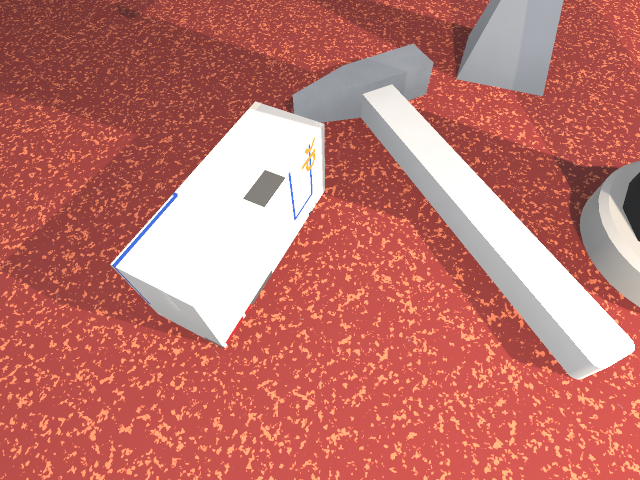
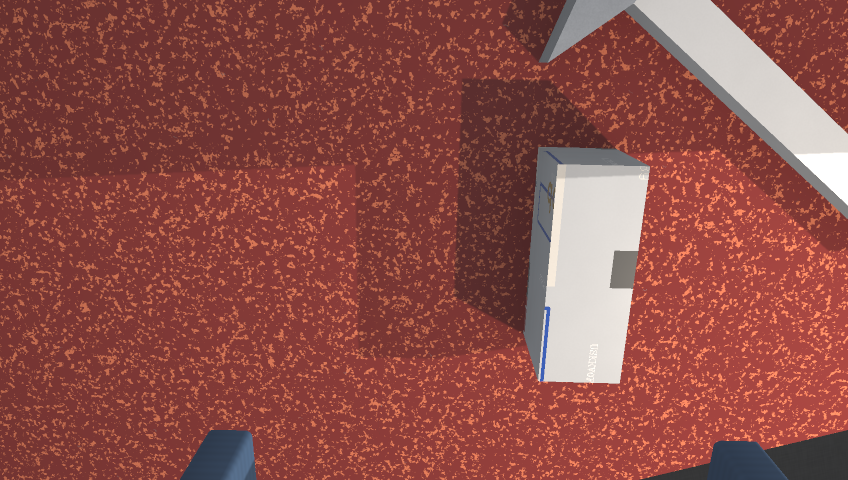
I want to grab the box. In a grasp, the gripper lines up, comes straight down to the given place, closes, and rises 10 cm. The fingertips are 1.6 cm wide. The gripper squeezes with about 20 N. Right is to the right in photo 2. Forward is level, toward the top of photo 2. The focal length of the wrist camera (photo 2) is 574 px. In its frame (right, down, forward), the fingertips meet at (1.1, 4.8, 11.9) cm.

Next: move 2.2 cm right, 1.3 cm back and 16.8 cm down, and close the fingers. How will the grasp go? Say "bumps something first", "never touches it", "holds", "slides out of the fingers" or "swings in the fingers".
bumps something first
